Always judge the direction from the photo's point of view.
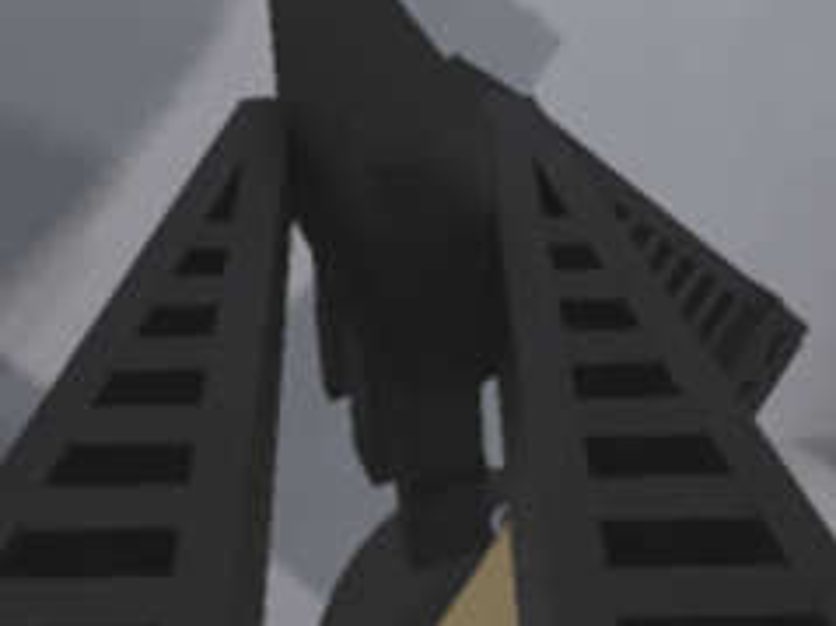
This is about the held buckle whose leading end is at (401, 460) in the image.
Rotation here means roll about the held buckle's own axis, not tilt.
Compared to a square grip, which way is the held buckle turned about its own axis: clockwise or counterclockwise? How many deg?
counterclockwise, 20°
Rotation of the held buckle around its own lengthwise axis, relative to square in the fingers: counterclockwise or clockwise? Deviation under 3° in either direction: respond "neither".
counterclockwise
